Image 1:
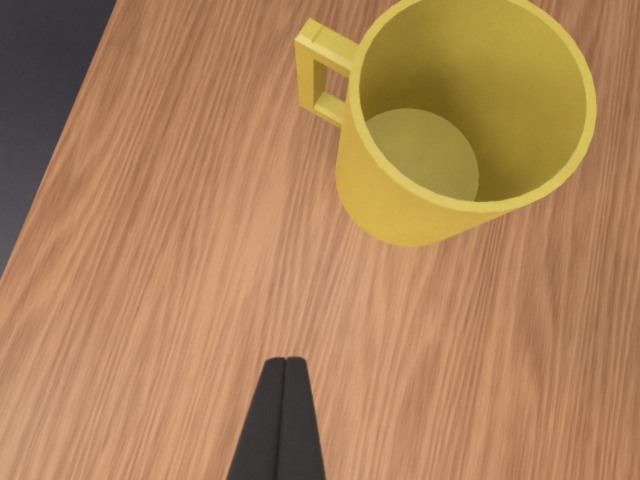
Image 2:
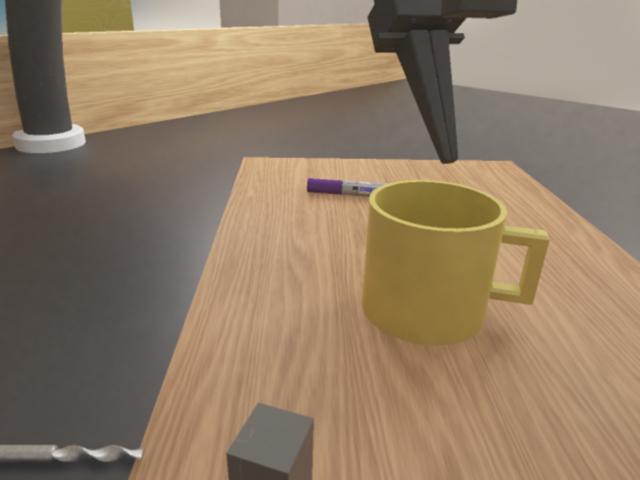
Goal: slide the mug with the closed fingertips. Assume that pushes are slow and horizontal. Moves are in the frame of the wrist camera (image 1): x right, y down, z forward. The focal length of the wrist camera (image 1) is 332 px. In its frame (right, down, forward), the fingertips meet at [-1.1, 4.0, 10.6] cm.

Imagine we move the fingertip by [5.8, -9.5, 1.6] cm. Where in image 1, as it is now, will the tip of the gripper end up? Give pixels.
[448, 91]

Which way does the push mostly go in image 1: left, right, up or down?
up

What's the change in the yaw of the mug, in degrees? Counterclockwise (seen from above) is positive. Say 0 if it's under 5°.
0

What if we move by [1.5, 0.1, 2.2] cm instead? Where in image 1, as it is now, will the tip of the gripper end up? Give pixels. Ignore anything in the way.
[330, 345]

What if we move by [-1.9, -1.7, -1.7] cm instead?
[208, 326]
